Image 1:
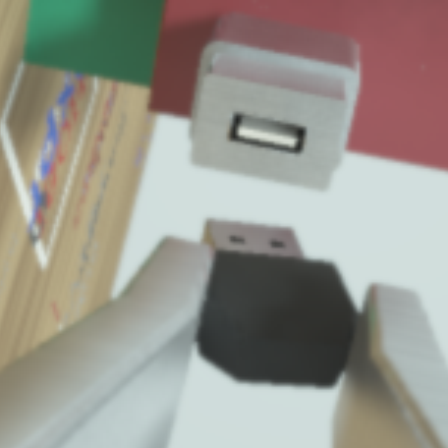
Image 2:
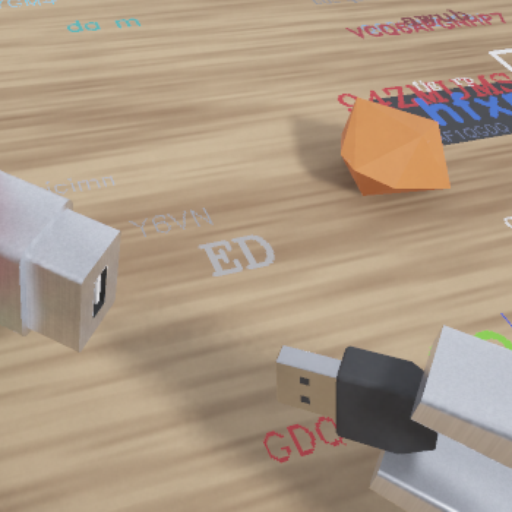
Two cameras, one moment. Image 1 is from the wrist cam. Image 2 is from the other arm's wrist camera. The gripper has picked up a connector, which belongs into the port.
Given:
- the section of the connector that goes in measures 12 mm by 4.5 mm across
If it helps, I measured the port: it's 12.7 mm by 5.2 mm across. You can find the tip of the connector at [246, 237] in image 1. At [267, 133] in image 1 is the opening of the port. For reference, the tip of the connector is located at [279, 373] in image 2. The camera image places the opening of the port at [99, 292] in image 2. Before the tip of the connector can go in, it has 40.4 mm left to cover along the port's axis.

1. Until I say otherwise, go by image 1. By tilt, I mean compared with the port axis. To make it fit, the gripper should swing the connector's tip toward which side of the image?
Right

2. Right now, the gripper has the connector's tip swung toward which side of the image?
Left

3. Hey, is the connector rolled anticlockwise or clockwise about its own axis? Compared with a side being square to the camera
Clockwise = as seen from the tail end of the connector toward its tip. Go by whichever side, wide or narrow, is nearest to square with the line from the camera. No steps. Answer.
Clockwise
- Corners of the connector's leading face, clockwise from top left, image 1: [205, 216], [293, 226], [286, 256], [198, 247]
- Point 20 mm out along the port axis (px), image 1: [257, 178]
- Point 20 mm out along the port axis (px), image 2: [185, 331]
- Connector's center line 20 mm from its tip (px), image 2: [384, 402]
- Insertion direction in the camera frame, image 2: [-0.90, -0.34, 0.28]
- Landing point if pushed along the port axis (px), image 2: [99, 292]
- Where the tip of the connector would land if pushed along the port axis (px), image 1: [268, 133]
